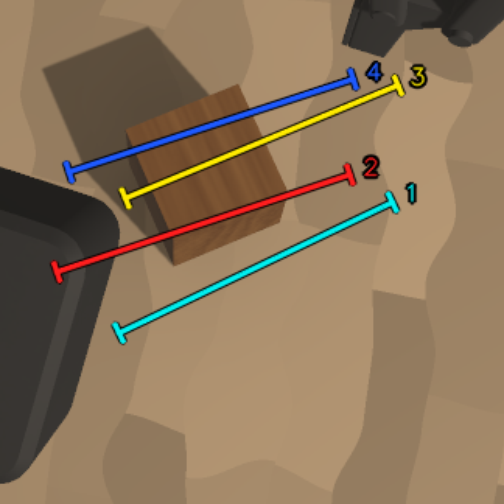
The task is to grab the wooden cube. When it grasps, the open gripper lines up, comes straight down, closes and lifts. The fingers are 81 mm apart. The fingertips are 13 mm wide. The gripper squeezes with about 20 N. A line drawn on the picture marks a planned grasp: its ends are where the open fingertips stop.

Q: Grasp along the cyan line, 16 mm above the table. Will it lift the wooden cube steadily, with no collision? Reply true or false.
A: false
